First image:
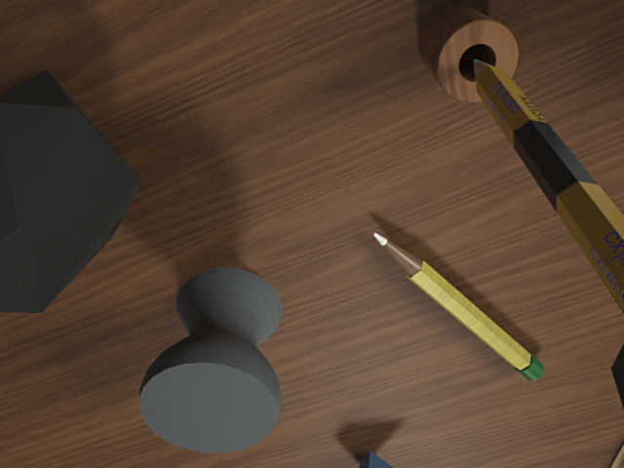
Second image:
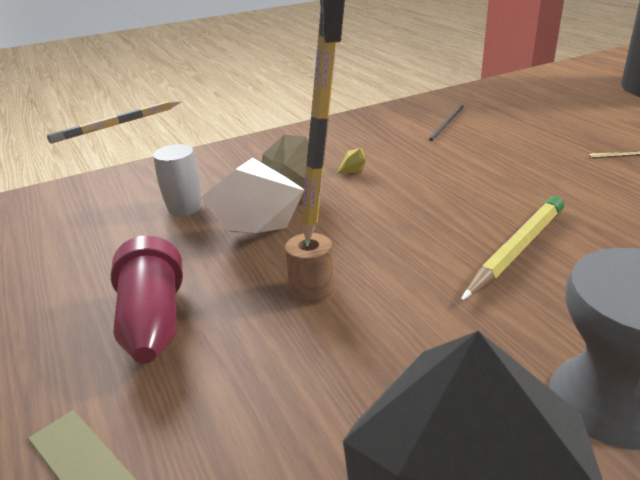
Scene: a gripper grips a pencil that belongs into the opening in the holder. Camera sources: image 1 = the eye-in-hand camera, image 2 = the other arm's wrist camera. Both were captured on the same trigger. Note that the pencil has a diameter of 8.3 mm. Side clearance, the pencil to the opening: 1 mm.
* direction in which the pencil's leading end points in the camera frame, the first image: [-0.05, -0.66, 0.75]
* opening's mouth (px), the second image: [308, 244]
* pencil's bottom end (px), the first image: [475, 60]
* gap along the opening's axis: 0.2 mm
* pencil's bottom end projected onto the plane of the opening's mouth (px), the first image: [474, 60]
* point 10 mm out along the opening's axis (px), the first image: [488, 72]
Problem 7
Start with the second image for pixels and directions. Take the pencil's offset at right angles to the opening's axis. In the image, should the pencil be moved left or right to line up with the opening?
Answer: Right
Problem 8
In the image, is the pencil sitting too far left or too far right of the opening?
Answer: Left
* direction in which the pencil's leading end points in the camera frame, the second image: [-0.10, 0.87, 0.49]
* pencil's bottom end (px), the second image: [307, 245]
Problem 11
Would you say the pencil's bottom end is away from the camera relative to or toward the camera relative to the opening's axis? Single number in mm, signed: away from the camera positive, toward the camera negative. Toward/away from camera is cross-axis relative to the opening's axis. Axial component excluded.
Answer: -0.9
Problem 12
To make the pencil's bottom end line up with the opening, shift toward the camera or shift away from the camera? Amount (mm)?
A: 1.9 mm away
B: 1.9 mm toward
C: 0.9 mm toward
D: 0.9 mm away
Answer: D
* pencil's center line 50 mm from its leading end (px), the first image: [546, 157]
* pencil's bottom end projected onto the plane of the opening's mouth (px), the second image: [307, 245]
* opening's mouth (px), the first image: [477, 63]
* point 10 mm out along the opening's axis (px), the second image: [307, 227]
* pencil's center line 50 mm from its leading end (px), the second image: [316, 147]
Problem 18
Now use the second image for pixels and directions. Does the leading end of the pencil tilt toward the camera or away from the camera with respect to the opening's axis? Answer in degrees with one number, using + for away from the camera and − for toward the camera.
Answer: -2
